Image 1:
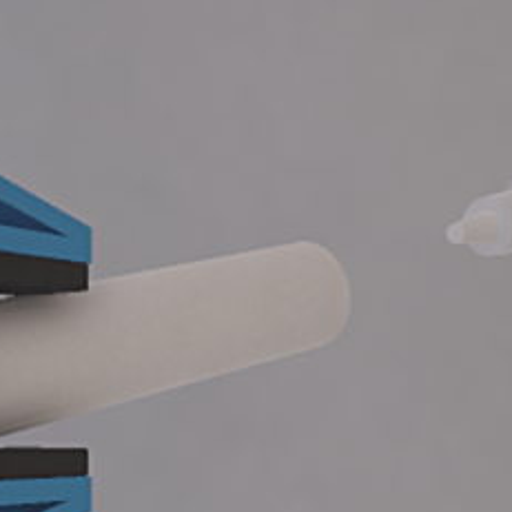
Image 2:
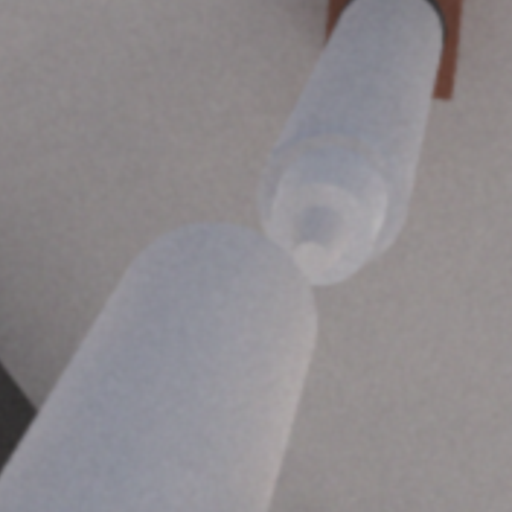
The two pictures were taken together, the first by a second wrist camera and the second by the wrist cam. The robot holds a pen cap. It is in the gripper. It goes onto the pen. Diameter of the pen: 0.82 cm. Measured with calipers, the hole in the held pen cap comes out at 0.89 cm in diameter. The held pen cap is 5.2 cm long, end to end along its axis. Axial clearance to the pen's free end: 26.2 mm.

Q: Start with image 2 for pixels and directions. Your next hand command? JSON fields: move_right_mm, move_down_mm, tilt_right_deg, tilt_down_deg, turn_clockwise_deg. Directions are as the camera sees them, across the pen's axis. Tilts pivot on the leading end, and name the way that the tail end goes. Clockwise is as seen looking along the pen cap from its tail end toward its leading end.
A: {"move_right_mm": 3.3, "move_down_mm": 2.7, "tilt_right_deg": 0, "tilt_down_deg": 0, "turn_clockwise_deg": 0}
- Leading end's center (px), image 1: (308, 294)
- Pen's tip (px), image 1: (455, 233)
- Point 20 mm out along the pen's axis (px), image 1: (358, 254)
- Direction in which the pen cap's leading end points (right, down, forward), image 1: [0.68, -0.21, 0.70]
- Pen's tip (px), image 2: (310, 259)
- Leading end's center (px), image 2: (215, 319)
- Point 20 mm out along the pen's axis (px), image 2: (282, 338)
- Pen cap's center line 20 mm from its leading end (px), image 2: (168, 426)
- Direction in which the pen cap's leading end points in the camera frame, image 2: [0.21, -0.29, 0.93]
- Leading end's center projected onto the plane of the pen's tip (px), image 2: (262, 218)
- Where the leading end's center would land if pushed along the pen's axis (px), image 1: (439, 262)
